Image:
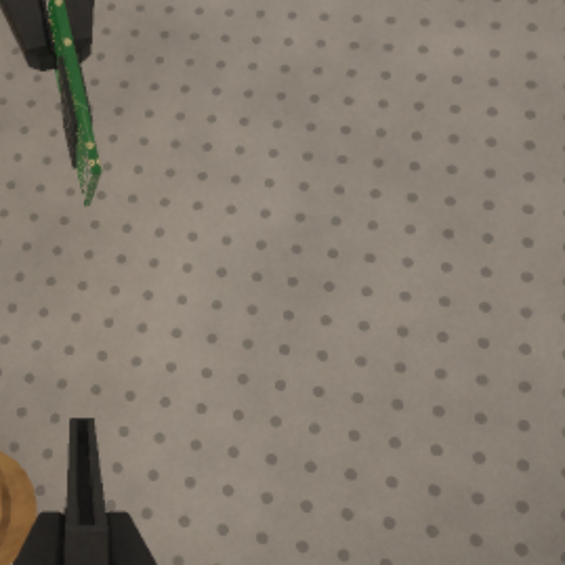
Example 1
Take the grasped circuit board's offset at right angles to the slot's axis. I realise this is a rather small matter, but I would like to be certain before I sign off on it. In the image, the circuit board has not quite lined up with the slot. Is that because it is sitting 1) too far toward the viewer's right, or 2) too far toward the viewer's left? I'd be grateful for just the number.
1
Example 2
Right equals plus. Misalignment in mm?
1.6 mm
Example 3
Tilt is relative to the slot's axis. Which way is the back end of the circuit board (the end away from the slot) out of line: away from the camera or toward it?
Toward it
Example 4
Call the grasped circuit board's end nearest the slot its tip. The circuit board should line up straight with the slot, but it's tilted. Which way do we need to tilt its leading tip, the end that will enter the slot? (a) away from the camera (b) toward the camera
b
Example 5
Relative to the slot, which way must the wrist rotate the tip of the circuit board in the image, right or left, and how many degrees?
Left, 12.5 degrees
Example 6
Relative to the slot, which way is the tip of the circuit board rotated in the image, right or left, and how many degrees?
Right, 12.5 degrees
